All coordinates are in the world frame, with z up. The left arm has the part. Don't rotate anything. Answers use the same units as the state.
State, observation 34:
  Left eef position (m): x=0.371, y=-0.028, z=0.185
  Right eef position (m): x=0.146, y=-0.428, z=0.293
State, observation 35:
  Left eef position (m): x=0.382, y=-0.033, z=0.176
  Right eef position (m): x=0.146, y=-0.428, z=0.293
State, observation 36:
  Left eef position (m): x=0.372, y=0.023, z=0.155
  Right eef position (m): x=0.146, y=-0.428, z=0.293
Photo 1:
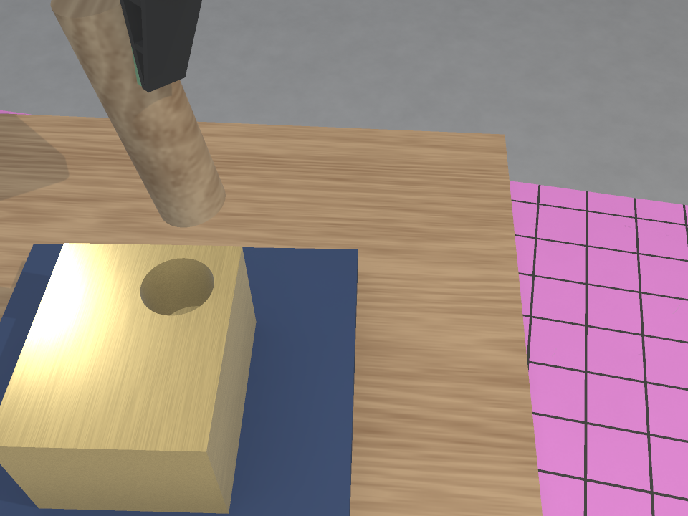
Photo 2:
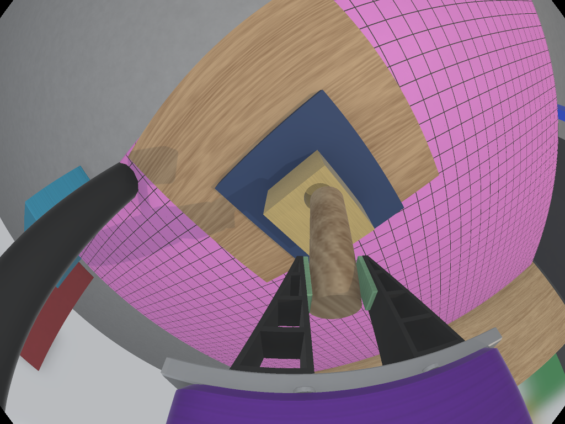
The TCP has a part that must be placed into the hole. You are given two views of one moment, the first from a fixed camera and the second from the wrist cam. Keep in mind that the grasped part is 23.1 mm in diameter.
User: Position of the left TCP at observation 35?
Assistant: x=0.382, y=-0.033, z=0.176
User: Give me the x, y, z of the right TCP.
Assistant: x=0.146, y=-0.428, z=0.293
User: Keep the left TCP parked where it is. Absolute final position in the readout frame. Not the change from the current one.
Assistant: x=0.372, y=0.023, z=0.155
